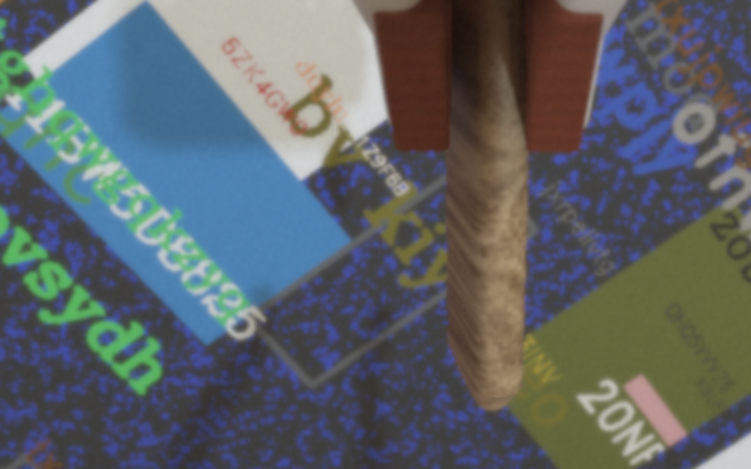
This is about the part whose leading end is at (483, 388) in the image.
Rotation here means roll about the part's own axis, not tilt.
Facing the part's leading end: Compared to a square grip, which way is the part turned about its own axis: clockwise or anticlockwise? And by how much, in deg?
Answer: 19° clockwise
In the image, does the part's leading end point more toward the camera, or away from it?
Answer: away
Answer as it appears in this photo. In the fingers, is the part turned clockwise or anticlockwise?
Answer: anticlockwise
